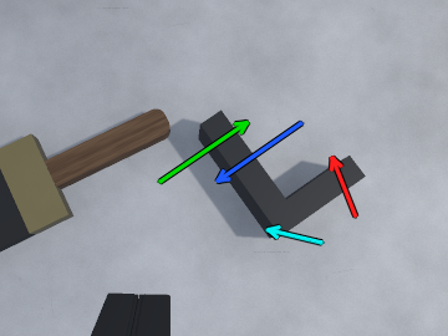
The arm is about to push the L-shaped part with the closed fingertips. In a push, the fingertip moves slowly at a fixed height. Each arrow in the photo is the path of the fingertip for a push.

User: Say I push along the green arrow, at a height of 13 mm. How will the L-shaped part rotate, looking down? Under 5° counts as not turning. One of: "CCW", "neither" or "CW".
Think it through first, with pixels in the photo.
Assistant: The push goes from (160, 181) to (246, 122).
In the photo, it goes mostly right.
The center of mass is at (272, 182).
The push's line passes above the center of mass.
Pushing right, above the center of mass, turns it clockwise.
Answer: CW
